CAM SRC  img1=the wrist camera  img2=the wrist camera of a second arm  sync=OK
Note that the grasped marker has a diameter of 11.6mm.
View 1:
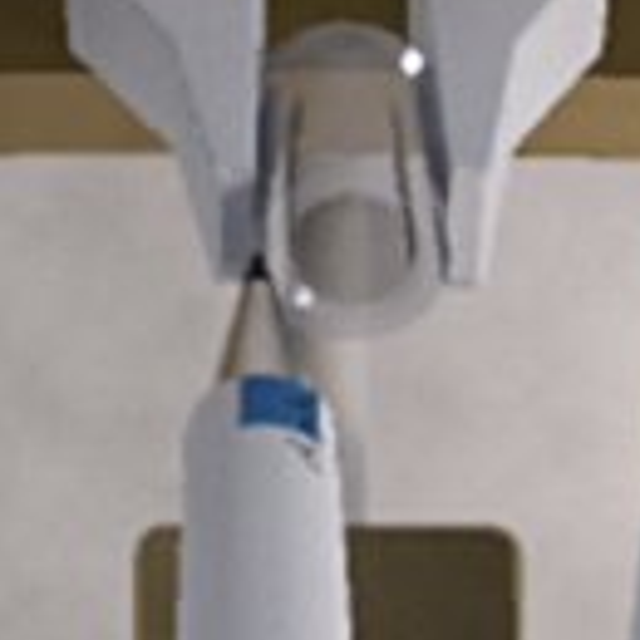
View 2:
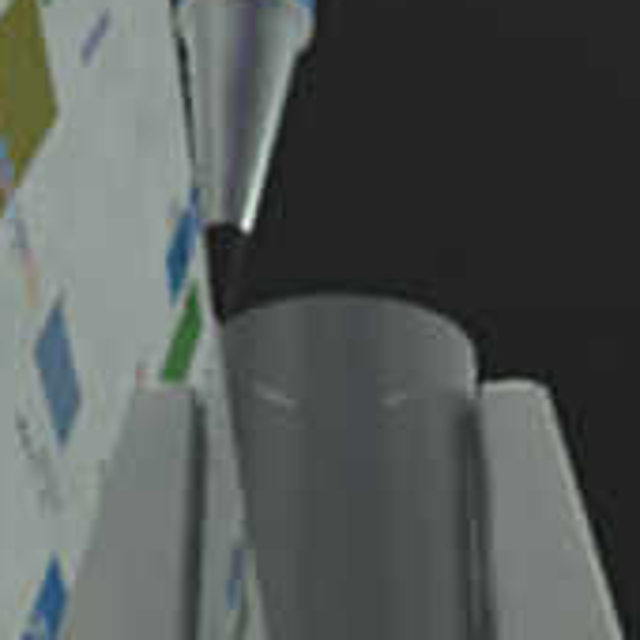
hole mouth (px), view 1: [352, 257]
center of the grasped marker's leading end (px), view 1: [258, 258]
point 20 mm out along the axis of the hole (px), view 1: [358, 374]
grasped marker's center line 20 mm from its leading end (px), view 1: [259, 381]
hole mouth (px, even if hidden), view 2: [338, 361]
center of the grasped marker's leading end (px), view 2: [219, 314]
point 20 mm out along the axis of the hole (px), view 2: [338, 128]
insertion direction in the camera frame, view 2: [0.00, 0.75, -0.66]
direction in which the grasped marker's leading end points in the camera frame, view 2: [-0.02, 0.75, -0.66]
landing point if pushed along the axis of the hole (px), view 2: [215, 377]
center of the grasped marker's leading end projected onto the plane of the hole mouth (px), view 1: [259, 230]
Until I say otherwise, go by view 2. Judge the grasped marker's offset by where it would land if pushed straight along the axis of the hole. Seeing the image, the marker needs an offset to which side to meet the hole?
The right
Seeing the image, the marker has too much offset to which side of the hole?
The left
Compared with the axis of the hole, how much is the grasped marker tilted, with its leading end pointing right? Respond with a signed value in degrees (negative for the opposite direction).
-1.3
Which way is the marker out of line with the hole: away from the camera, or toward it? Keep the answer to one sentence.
It is out of line away from the camera.
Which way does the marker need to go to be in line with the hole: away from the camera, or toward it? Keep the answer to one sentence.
It needs to go toward the camera.
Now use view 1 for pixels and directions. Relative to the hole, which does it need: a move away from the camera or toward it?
away
